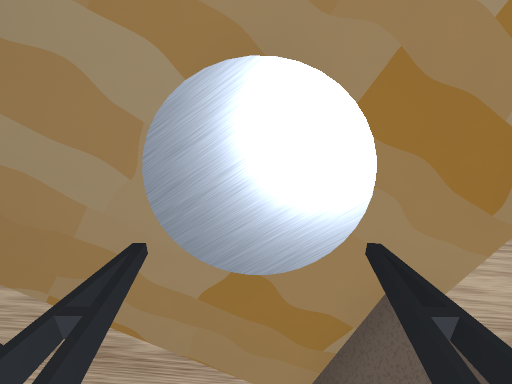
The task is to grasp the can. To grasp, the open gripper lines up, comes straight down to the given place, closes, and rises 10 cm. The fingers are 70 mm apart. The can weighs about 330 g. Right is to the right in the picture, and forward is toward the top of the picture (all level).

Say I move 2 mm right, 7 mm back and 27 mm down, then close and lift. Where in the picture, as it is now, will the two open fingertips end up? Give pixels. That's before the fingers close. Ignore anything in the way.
(177, 223) and (345, 224)

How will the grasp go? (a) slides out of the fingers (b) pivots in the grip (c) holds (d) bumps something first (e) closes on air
a

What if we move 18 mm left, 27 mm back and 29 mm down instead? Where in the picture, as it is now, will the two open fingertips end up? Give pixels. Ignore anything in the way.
(140, 260) and (294, 260)

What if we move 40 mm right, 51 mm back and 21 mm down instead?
(266, 312) and (418, 312)

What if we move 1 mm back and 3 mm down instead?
(151, 246) and (361, 246)

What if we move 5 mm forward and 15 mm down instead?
(159, 212) and (353, 213)
